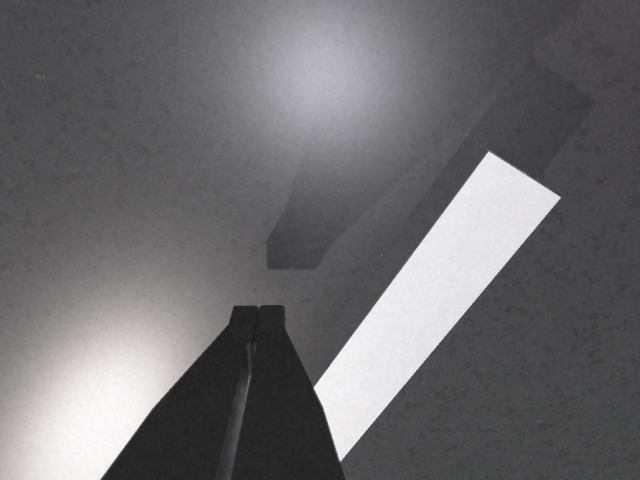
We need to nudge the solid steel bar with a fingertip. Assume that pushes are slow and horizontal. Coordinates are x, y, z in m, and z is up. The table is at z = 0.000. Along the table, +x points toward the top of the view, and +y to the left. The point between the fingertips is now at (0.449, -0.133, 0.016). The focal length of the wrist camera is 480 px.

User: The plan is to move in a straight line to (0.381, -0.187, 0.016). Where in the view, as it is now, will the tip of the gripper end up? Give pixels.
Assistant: (398, 458)

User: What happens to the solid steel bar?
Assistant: It slides, and turns counterclockwise by about 40° (seen from above).
